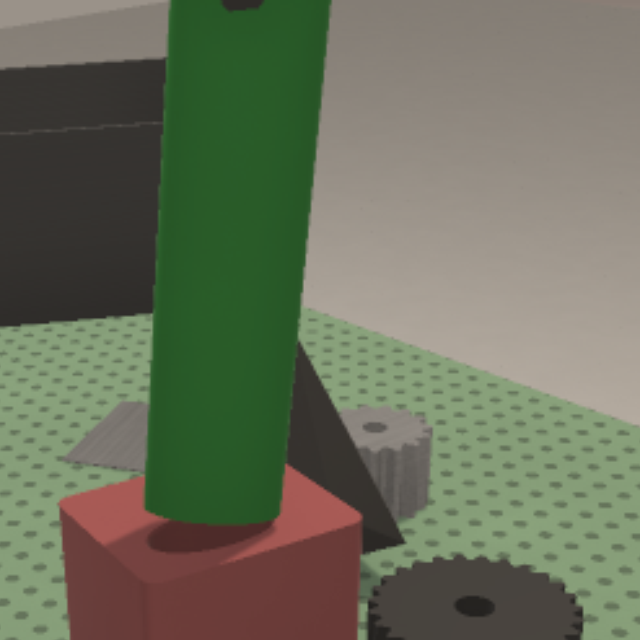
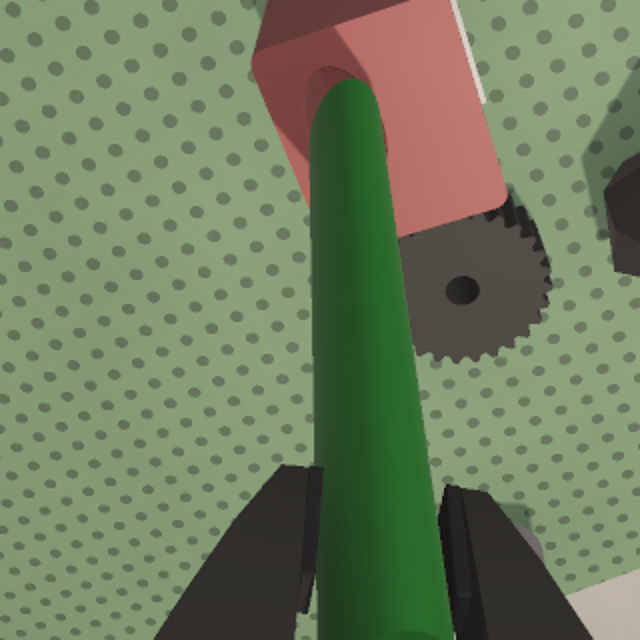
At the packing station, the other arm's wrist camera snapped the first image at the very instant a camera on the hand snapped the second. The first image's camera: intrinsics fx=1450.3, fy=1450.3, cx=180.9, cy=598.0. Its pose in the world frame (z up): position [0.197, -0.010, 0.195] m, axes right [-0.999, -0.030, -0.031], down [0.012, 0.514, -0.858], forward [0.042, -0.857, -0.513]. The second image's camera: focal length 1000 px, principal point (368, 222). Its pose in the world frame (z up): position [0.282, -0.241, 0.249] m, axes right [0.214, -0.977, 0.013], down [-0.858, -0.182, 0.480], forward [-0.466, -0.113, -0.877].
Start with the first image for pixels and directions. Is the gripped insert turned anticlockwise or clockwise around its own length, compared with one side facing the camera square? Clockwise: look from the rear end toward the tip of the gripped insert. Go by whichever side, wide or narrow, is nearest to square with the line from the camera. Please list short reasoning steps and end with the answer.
Across its tip, its midline runs from (144, 506) to (279, 512)
Square to the camera, that would run from (144, 504) to (279, 514)
So it's rolled about 4° anticlockwise
Answer: anticlockwise
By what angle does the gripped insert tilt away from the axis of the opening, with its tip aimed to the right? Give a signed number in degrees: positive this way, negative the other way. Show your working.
Tip at (212, 509)
50 mm back along its center line: (231, 247)
If it were straight, that would be at (206, 252)
The difference has a component of 25.9 px to the right
At about 5.75 px/mm, that's 25.9 / 5.75 = 4.5 mm
Its rear end leans asin(4.5 / 50) = 5° that way, so its tip points to the left
Answer: -5
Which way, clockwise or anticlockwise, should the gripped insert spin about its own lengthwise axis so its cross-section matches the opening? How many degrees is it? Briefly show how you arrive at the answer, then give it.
Across its tip, its midline runs from (144, 506) to (279, 512)
Matched to the opening, that would run from (152, 519) to (269, 499)
So it's rolled about 28° clockwise
Answer: anticlockwise, 28°
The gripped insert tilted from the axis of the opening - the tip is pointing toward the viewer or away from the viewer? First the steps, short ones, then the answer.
Tip at (212, 509)
50 mm back along its center line: (231, 247)
If it were straight, that would be at (206, 252)
The difference has a component of 5.6 px away from the viewer
At about 1.77 px/mm, that's 5.6 / 1.77 = 3.2 mm
Its rear end leans asin(3.2 / 50) = 4° that way, so its tip points toward the viewer
Answer: toward
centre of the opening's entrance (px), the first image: (212, 527)
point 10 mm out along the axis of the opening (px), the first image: (211, 481)
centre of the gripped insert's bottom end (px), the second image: (344, 137)
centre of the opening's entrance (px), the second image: (345, 129)
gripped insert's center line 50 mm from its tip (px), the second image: (356, 295)
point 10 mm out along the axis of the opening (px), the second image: (344, 150)
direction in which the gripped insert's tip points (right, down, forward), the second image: [-0.06, -0.56, 0.82]
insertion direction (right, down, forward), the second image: [-0.01, -0.48, 0.88]
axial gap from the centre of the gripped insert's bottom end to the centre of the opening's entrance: 4.1 mm
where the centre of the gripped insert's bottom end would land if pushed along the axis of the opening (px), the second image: (344, 129)
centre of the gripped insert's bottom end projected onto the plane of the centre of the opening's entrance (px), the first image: (212, 528)
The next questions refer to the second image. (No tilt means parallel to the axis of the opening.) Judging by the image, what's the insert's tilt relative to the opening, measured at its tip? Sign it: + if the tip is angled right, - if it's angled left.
-3°
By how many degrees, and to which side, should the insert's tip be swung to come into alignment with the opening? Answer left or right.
3 degrees, right
